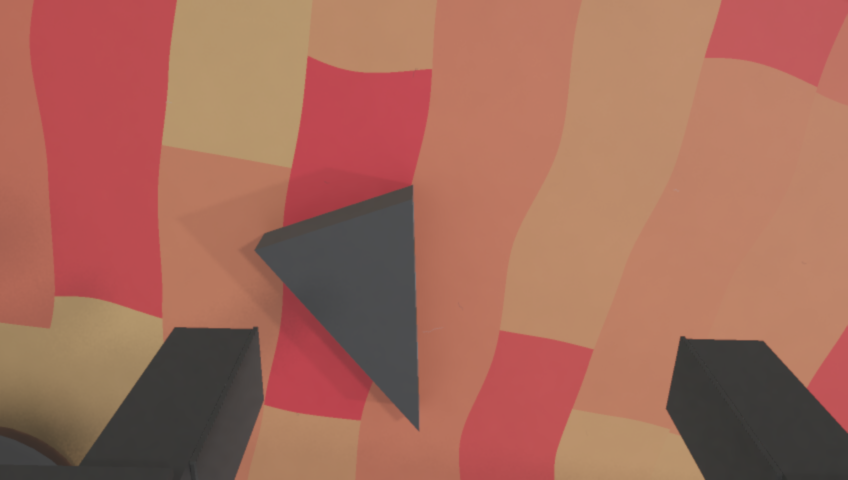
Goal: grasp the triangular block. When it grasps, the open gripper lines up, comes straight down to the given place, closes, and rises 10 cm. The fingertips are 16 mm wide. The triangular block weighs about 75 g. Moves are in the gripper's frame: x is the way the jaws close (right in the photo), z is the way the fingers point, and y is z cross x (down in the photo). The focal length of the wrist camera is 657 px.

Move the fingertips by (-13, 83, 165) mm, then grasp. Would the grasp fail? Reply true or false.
true
